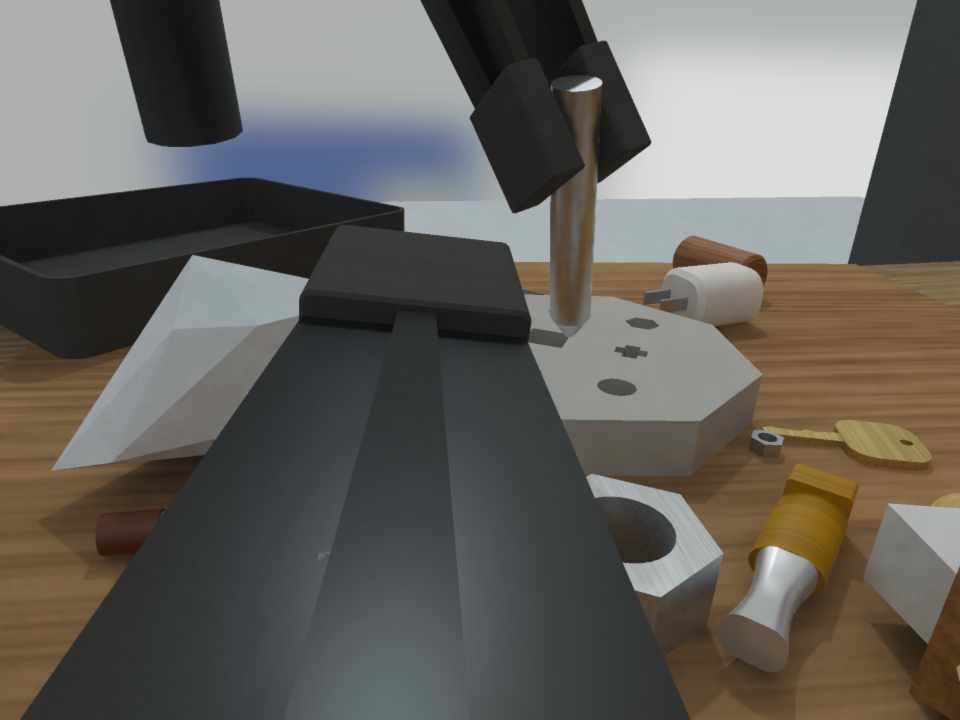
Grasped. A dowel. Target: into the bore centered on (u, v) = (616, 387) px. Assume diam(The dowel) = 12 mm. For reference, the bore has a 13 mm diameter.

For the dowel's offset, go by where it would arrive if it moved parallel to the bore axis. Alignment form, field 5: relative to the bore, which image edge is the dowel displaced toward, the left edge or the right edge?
Left edge

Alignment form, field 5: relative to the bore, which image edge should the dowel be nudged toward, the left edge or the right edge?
Right edge

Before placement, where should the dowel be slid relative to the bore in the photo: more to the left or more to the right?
It should be slid more to the right.

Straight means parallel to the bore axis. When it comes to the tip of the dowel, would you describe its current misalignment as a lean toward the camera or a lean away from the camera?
Away

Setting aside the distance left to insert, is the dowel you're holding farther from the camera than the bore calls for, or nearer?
Nearer

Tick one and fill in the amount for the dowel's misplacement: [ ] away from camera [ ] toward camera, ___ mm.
Toward camera, 14.2 mm

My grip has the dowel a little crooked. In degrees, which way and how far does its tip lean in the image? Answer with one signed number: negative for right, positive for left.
-3°
